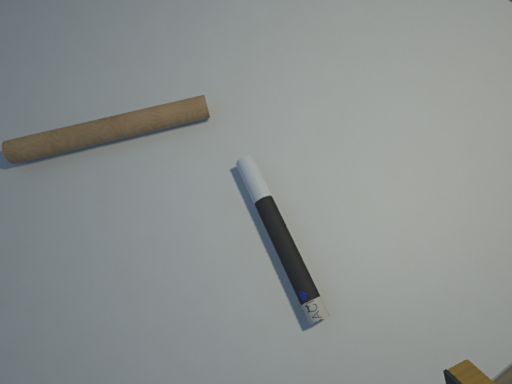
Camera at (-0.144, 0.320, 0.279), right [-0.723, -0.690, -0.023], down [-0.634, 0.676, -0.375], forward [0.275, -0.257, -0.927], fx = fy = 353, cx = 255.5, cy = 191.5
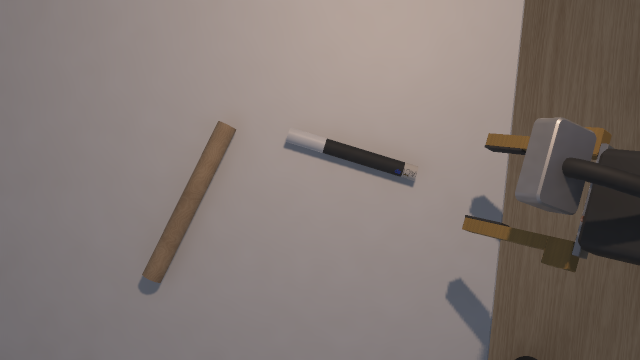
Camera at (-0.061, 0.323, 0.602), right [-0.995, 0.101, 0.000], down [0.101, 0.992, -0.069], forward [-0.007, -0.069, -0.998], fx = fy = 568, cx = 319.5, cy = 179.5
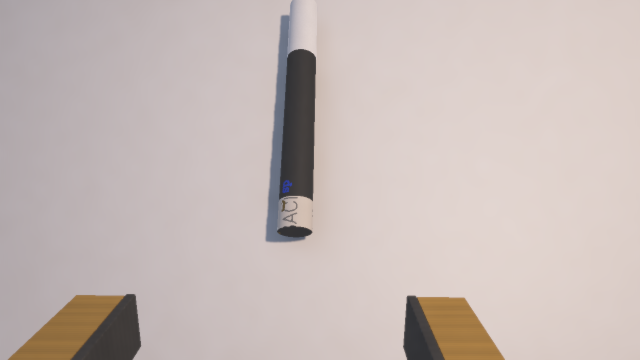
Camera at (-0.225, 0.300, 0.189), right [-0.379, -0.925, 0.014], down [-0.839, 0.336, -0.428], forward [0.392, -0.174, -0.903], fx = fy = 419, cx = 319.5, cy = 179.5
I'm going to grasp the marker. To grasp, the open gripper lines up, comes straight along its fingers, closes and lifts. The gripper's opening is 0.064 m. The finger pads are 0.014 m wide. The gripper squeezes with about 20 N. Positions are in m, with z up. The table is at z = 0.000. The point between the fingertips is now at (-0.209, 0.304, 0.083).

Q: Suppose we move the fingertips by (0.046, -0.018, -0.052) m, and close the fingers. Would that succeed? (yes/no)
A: no

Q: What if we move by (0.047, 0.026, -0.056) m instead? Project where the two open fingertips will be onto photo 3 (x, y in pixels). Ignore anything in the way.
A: (103, 248) and (265, 249)

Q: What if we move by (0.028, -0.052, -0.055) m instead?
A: (304, 219) and (460, 221)

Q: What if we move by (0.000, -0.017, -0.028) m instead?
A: (227, 309) and (435, 310)

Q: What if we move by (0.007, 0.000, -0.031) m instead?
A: (171, 310) and (375, 312)

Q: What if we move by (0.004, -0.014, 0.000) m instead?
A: (191, 280) and (445, 282)
